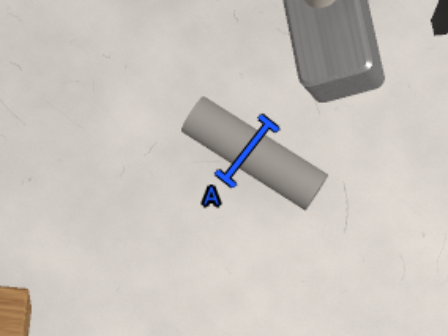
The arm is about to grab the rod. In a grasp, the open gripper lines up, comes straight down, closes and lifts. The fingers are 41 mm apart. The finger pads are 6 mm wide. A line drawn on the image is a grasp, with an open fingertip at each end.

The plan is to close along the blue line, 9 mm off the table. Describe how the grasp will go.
It's held firmly, and lifts cleanly.
